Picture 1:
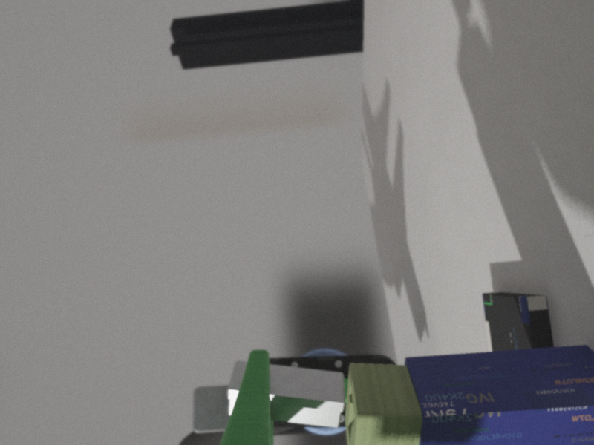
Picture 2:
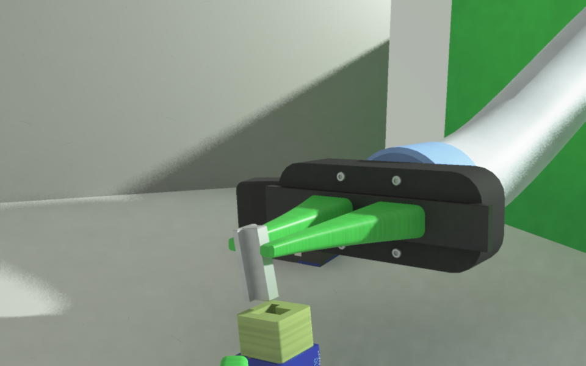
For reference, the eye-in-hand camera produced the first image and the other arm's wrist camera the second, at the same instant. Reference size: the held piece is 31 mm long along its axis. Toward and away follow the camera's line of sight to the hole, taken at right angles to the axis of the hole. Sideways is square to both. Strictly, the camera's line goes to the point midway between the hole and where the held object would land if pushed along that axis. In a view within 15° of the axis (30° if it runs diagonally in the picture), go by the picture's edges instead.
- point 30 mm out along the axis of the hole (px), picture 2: (266, 239)
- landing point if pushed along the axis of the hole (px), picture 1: (353, 404)
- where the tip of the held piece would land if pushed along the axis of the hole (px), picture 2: (265, 306)
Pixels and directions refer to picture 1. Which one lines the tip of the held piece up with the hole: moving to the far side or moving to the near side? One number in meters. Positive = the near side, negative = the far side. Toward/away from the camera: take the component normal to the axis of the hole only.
-0.0068
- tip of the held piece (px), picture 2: (264, 299)
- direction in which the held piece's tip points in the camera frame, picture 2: [0.16, 0.98, 0.09]
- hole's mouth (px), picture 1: (350, 417)
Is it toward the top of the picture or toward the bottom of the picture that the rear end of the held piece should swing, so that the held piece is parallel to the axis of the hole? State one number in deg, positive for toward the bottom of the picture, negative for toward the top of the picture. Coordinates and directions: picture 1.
4
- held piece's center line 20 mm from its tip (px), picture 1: (270, 395)
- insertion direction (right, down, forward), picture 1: [1.00, 0.04, 0.00]
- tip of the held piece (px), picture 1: (341, 404)
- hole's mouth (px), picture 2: (273, 310)
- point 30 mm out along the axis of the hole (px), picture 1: (247, 413)
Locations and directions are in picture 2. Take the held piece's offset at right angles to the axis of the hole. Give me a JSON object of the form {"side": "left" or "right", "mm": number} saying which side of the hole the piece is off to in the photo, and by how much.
{"side": "left", "mm": 3.4}
